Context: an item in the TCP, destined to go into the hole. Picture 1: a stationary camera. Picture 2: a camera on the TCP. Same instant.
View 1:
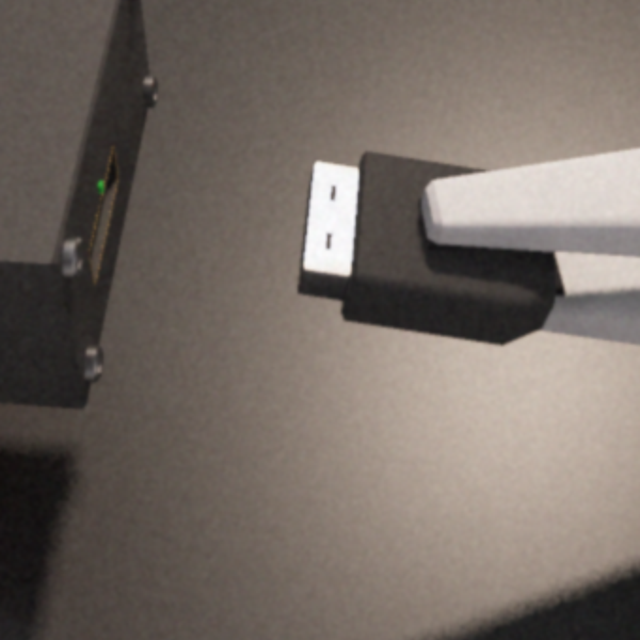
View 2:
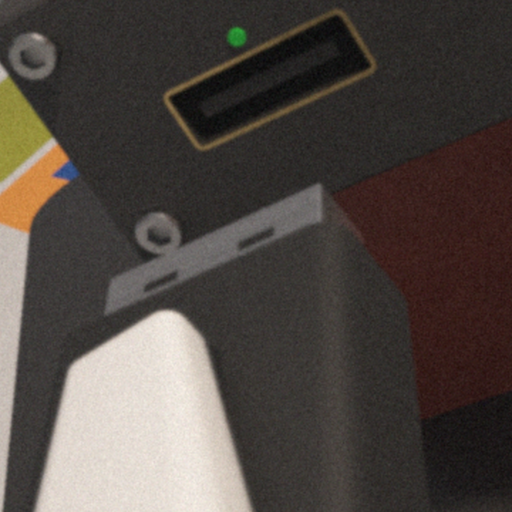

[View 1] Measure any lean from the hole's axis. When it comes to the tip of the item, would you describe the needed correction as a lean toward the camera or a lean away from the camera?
Away
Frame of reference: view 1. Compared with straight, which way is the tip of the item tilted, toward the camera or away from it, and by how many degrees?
Toward the camera, 6°
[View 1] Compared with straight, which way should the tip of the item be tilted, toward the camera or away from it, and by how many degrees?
Away from the camera, 6°
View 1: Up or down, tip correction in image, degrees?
Down 5°
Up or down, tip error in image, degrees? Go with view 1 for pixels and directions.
Up 5°
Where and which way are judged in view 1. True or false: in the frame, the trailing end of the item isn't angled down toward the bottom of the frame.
False
